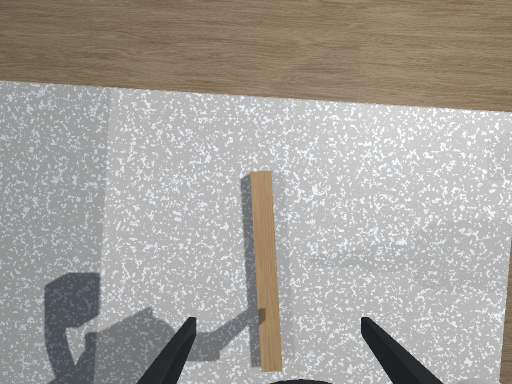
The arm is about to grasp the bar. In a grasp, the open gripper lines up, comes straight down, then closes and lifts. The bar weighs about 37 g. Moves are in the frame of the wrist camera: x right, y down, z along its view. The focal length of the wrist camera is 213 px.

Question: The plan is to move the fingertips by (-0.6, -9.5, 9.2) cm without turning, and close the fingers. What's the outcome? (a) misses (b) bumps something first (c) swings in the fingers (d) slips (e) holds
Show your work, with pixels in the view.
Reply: Open fingertips: (216, 174) and (310, 173)
Their height above the table: 0.5 cm
Way in: clear.
The fingers overlap it by 1.1 cm from their tips.
Width at the pads: 2.0 cm
Once gripped, the pads press on it head-on.
Weight: about 37 g
Center of mass: (266, 268), 9.5 cm horizontally from the middle of where it's gripped
The pads can hold that.
Answer: e
